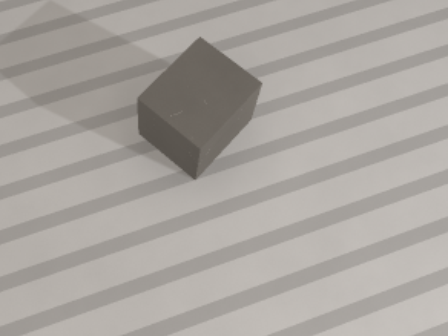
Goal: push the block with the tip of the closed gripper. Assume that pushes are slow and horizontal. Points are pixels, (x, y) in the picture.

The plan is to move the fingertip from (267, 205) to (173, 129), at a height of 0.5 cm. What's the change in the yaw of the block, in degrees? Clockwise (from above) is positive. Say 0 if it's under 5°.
46
